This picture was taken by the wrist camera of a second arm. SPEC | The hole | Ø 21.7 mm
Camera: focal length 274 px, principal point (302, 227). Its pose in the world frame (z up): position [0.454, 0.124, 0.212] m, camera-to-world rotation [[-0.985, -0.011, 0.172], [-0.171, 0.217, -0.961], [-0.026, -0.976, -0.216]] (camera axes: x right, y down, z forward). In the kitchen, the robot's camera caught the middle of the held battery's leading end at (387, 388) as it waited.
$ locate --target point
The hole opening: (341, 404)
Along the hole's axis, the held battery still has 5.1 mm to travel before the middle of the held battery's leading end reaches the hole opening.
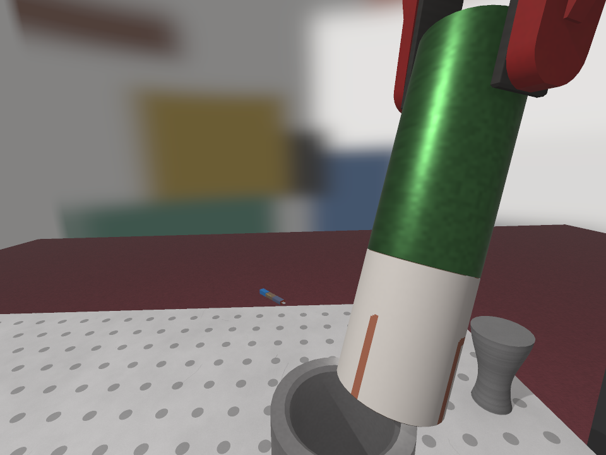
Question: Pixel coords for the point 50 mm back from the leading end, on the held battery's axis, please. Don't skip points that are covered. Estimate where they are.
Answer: (449, 145)

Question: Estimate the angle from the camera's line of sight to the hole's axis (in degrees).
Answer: 45°

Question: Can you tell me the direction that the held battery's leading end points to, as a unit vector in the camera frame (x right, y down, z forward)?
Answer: [-0.24, 0.97, 0.01]

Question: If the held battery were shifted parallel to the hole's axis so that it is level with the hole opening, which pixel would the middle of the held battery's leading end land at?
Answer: (385, 409)

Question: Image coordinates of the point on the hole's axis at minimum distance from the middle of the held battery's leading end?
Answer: (341, 384)

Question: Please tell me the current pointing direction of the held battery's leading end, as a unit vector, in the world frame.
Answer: [0.23, 0.24, -0.94]

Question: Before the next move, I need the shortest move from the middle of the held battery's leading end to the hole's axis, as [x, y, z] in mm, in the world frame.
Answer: [9.0, 0.5, 0.2]

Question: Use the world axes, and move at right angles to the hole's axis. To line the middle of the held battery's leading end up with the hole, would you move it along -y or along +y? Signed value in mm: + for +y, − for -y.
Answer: 0.5

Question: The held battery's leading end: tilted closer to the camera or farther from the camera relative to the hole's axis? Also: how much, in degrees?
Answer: closer, 15°

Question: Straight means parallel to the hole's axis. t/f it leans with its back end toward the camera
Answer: false

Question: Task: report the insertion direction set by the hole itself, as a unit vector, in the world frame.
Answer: [0.03, 0.01, -1.00]

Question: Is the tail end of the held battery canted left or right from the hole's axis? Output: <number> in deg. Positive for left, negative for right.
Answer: -11
